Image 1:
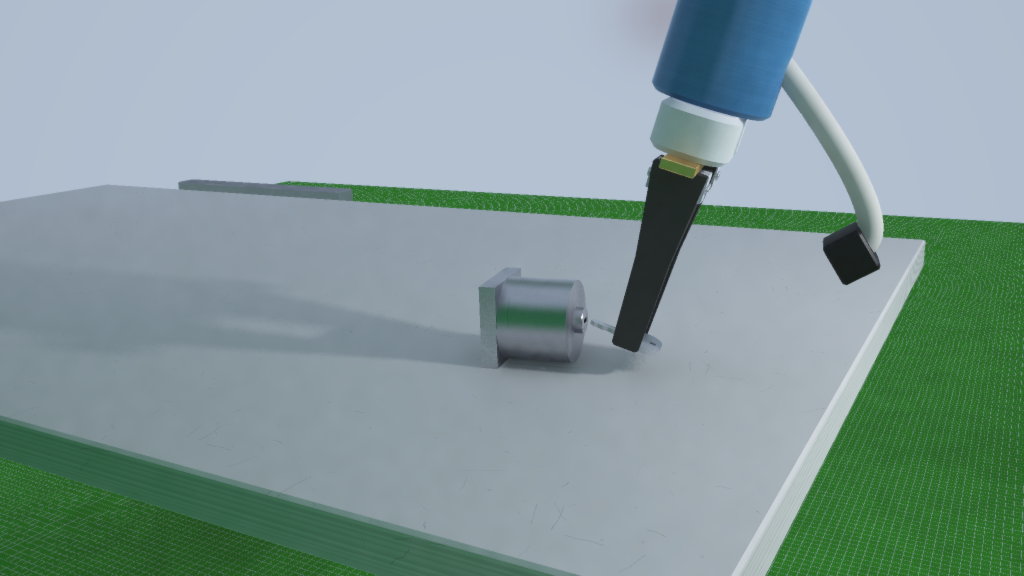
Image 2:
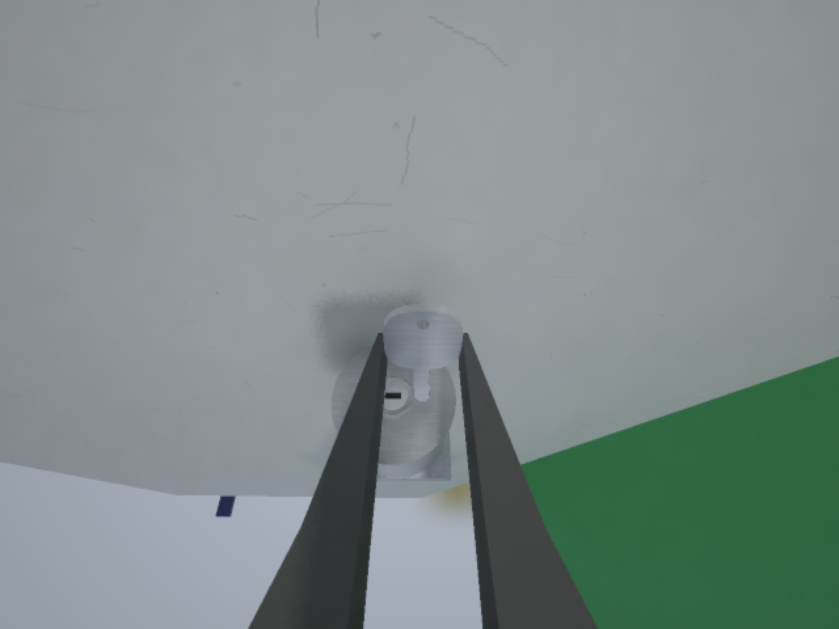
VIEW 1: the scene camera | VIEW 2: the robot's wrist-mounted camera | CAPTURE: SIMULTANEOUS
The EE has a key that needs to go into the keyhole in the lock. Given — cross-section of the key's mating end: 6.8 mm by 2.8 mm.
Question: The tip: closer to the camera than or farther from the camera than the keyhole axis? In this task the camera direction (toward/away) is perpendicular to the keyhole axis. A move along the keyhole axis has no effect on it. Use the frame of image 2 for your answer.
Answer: closer
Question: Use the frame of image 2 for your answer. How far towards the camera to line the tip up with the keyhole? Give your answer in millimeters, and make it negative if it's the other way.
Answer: -5
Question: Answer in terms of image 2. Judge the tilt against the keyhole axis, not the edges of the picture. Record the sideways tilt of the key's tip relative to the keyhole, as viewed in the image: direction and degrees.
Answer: Left, 3°
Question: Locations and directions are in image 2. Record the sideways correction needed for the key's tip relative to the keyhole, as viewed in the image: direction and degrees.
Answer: Right, 3°
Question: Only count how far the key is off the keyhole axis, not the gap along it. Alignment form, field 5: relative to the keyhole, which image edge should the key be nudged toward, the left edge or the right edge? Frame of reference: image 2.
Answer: Left edge
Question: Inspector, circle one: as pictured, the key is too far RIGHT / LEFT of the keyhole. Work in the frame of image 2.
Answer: Right
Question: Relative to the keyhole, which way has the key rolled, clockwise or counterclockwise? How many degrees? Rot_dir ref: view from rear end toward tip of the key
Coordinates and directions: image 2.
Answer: 0 degrees
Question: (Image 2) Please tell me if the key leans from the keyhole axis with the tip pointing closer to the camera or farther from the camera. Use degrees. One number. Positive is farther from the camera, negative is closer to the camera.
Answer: -19
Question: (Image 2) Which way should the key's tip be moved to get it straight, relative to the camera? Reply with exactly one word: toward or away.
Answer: away
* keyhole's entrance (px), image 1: (585, 320)
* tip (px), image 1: (591, 321)
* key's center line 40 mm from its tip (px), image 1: (647, 344)
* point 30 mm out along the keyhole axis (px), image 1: (628, 323)
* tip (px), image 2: (422, 398)
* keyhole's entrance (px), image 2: (393, 395)
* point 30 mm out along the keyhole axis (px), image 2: (387, 370)
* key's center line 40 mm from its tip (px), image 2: (423, 327)
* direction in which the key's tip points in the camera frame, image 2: [-0.01, 0.78, 0.63]
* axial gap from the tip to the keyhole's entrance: 7 mm
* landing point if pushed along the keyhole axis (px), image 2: (422, 404)
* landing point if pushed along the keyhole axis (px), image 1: (580, 320)
